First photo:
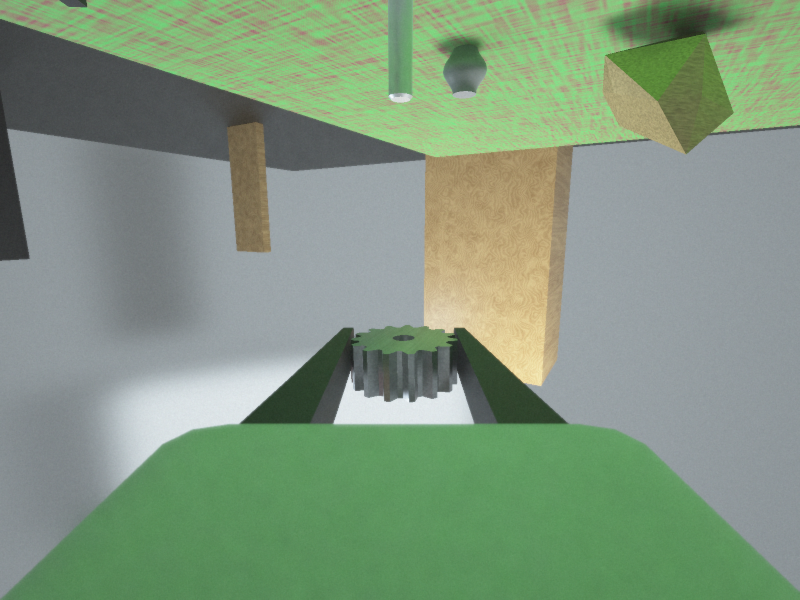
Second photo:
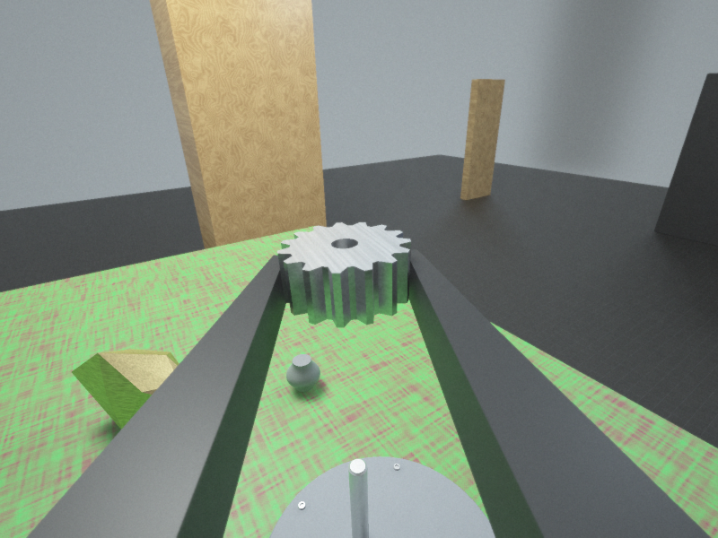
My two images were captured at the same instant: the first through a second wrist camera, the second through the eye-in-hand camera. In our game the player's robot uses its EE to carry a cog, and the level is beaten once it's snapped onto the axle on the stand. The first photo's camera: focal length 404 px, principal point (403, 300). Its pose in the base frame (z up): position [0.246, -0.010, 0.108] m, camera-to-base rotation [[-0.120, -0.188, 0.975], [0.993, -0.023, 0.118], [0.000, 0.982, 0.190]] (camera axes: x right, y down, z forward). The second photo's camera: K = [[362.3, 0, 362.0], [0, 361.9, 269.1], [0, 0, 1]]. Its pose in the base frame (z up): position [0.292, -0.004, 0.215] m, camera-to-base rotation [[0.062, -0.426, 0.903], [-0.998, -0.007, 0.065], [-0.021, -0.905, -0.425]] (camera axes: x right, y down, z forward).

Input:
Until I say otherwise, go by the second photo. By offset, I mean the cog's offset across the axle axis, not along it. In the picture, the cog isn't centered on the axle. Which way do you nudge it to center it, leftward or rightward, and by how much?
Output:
Rightward, 1 mm
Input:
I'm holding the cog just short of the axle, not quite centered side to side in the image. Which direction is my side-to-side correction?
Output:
Rightward.
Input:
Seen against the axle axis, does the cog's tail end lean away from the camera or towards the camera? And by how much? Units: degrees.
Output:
1° towards
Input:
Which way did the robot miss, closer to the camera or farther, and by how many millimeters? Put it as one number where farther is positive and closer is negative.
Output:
+1 mm
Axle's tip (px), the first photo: (400, 99)
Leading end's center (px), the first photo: (403, 337)
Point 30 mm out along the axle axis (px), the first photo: (400, 185)
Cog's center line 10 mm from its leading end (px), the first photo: (404, 361)
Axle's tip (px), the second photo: (357, 465)
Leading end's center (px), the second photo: (347, 291)
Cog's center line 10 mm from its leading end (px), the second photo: (346, 265)
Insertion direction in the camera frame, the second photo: [0.02, 0.90, 0.43]
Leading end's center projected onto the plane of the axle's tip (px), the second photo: (355, 464)
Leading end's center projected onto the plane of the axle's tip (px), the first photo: (403, 100)
